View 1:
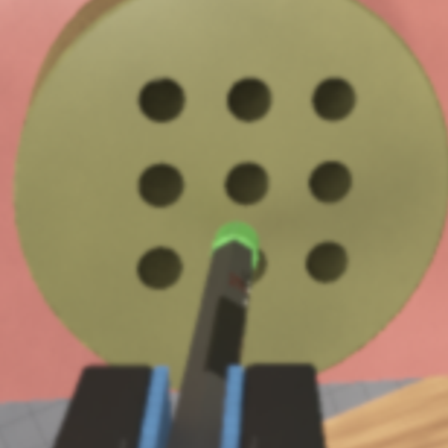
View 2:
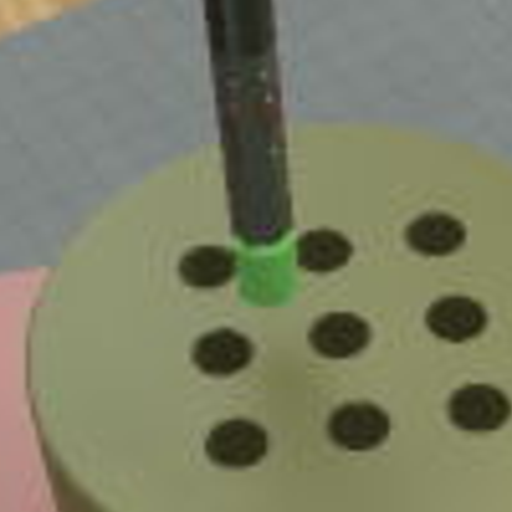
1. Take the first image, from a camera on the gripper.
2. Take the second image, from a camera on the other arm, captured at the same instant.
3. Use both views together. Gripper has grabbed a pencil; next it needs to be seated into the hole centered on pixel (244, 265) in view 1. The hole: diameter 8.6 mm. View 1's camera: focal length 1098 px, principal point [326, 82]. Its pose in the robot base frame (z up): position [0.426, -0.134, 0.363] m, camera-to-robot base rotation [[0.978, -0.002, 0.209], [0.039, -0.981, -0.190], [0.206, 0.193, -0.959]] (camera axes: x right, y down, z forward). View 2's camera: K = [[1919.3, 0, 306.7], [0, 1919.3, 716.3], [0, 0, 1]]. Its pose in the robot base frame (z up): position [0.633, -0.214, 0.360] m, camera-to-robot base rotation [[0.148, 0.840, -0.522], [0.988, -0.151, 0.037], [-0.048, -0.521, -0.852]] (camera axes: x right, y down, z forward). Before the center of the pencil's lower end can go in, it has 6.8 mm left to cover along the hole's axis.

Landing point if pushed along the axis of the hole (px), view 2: [272, 330]
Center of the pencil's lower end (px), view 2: [269, 294]

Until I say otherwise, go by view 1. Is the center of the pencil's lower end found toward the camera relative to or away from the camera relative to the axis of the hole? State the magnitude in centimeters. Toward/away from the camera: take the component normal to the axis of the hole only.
Toward, 0.77 cm
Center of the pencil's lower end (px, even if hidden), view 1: [236, 241]

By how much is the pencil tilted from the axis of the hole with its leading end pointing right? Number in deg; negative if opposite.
10

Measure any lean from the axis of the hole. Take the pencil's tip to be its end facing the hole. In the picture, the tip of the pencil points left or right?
right
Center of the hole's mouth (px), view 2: [222, 352]
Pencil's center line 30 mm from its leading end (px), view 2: [247, 89]
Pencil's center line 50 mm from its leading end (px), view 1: [215, 361]
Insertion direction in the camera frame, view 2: [0.05, 0.52, 0.85]
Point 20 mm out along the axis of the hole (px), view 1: [260, 306]
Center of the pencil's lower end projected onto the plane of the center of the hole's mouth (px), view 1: [232, 229]

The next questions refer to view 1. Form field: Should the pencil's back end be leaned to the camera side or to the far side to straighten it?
The back end should be leaned 4° to the far side.

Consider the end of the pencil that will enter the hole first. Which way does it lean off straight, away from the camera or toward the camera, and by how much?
Away from the camera, 4°
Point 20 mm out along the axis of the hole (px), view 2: [208, 244]
